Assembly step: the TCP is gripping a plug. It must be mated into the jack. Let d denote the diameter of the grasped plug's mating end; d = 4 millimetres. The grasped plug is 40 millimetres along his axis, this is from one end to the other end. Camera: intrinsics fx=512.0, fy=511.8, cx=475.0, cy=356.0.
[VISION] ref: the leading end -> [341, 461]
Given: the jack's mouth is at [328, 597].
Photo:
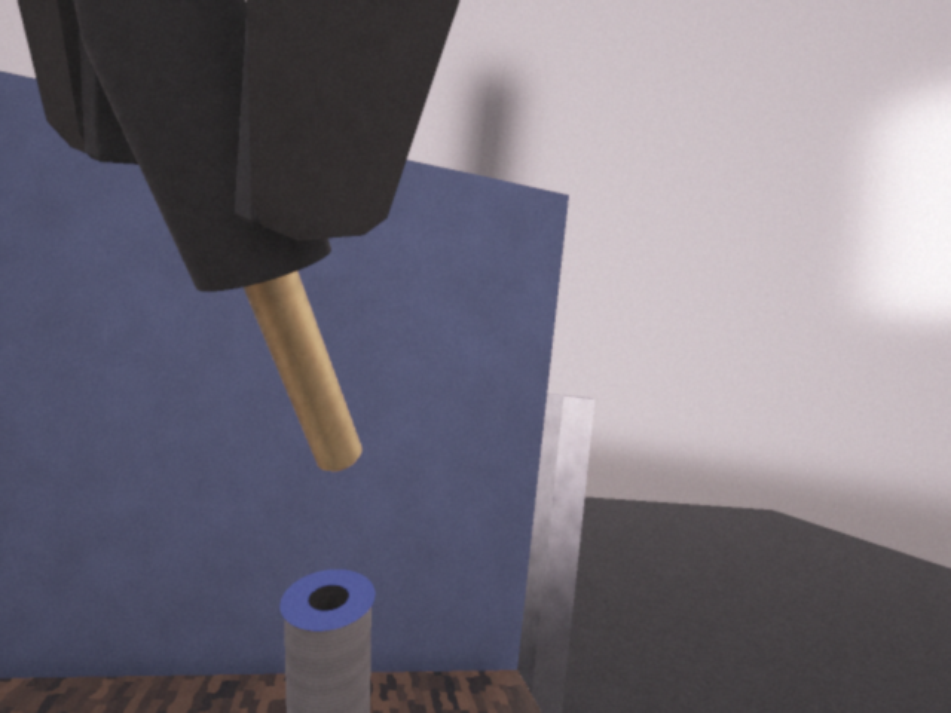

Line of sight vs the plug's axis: 57.5°
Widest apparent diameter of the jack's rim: 42 px
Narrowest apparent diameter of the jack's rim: 26 px
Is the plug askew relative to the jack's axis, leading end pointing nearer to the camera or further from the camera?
Further
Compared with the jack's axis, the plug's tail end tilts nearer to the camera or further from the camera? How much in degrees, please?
Nearer, 10.5°
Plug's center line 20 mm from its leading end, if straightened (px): [342, 228]
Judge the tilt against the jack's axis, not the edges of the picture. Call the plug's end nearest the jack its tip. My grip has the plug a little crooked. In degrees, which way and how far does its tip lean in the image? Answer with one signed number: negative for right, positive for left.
-17.6°
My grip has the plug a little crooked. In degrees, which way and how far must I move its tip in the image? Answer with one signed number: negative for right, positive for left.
17.6°
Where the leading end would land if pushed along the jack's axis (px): [341, 642]
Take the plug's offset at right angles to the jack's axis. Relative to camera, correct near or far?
Far
